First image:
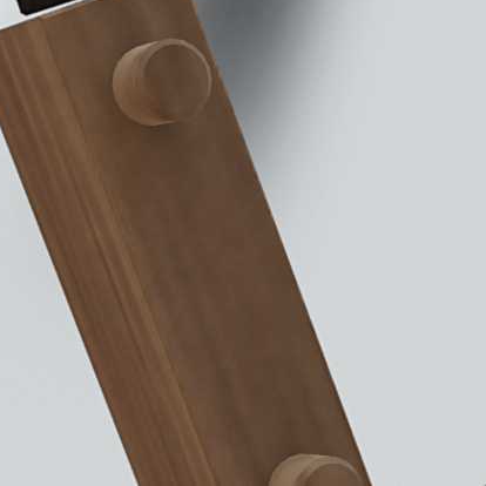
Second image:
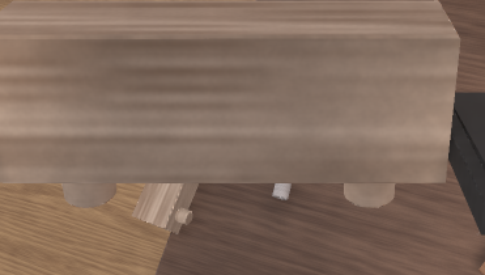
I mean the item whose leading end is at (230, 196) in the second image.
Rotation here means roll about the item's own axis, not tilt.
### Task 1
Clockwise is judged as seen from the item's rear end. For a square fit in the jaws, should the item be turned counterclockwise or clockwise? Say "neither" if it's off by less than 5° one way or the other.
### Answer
neither

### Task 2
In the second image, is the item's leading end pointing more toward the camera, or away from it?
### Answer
away

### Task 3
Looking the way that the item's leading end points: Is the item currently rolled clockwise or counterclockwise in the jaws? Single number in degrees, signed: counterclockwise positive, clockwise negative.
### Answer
-2
